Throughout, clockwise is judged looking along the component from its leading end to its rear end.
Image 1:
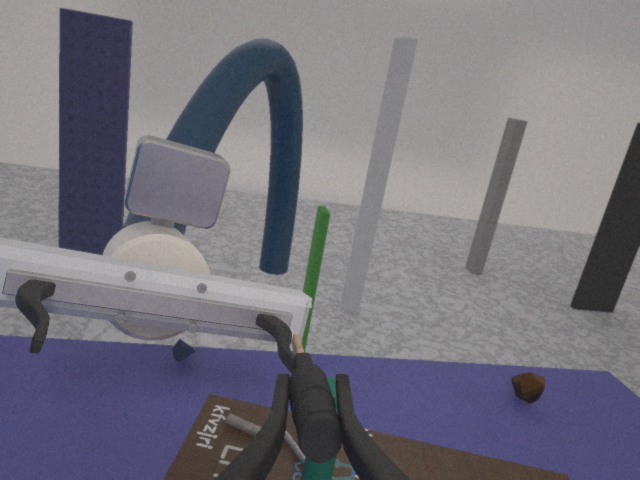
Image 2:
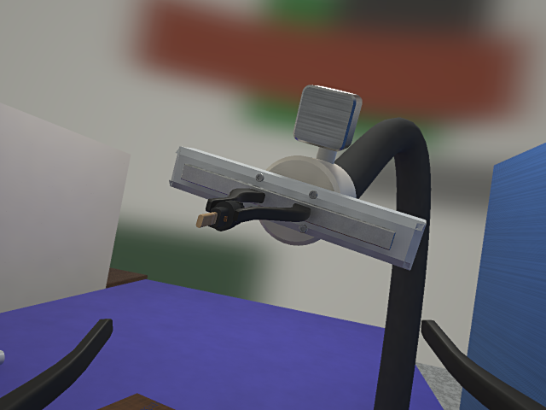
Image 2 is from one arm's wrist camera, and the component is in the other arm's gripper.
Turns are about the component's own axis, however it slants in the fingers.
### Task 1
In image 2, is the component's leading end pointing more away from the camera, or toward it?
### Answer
toward
